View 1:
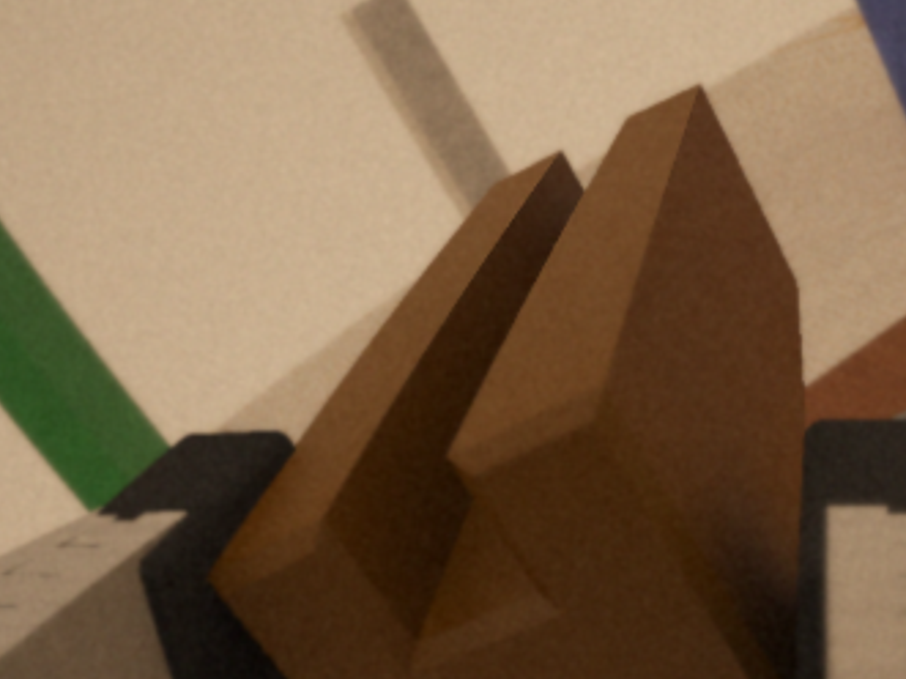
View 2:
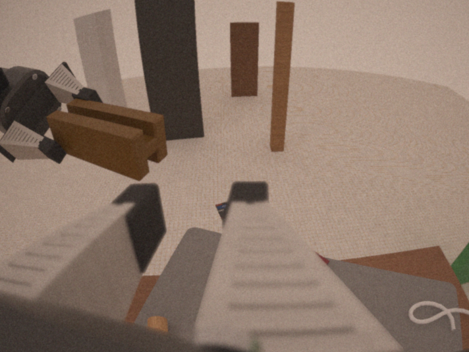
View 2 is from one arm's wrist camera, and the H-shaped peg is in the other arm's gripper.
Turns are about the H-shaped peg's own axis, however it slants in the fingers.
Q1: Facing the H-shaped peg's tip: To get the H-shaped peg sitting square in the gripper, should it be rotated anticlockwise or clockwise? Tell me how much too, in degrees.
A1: 23.4 degrees anticlockwise
